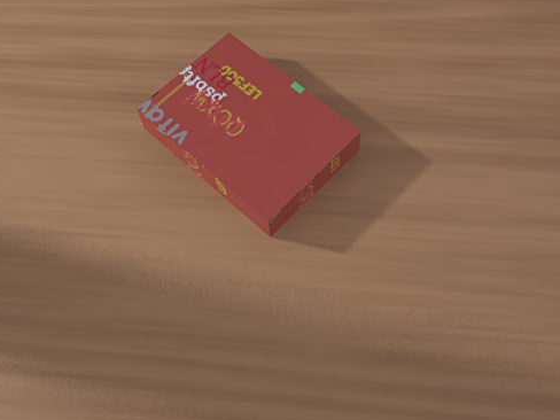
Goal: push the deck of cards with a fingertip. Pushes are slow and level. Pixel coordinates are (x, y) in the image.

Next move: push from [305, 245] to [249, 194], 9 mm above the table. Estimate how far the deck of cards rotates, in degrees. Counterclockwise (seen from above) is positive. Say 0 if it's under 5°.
-13
